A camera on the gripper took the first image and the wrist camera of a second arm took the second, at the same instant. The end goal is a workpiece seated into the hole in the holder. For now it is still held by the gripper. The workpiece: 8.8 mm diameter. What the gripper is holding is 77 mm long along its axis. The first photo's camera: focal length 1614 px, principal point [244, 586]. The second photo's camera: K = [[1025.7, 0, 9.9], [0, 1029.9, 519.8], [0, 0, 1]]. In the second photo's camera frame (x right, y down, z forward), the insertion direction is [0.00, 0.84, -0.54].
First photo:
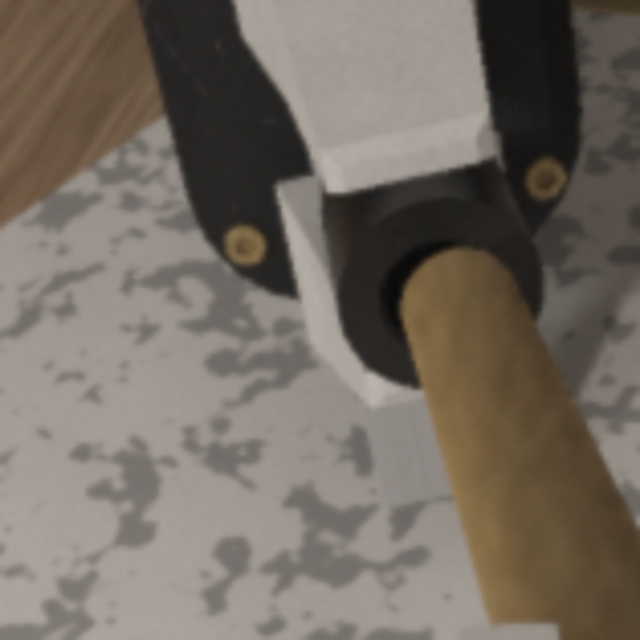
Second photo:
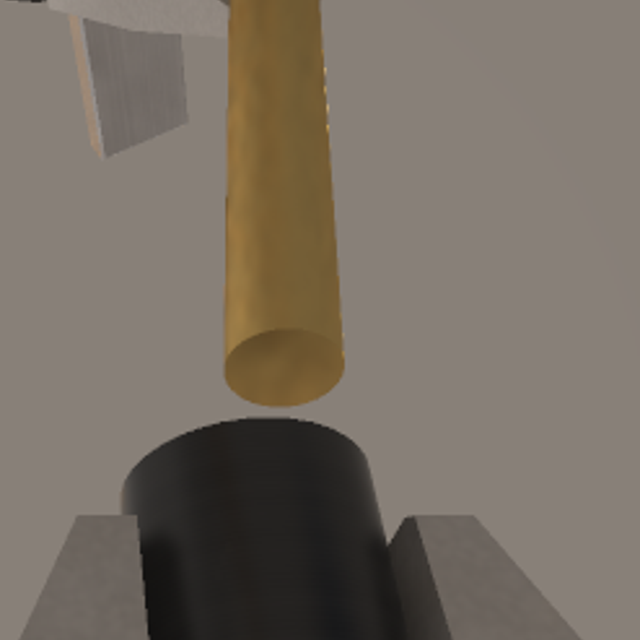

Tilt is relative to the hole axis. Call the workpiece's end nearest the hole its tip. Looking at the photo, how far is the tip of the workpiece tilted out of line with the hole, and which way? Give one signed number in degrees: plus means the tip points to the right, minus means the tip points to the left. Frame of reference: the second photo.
-7°
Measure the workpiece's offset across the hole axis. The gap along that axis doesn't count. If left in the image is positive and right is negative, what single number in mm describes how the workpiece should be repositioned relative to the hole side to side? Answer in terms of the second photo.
+4 mm
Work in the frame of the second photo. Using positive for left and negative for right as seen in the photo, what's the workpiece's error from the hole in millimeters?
-4 mm
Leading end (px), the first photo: [460, 305]
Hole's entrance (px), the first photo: [440, 297]
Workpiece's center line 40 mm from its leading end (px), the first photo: [552, 543]
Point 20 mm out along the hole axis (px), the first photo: [476, 416]
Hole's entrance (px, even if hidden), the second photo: [242, 493]
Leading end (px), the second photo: [283, 369]
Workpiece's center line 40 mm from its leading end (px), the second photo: [274, 52]
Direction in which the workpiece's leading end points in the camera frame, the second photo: [-0.12, 0.84, -0.53]
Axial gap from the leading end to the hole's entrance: 11 mm
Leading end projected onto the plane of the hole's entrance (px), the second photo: [305, 488]
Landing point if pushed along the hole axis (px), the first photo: [441, 248]
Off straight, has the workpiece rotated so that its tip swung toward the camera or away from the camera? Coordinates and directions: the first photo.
Away from the camera
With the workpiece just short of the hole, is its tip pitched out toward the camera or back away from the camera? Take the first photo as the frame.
Back away from the camera
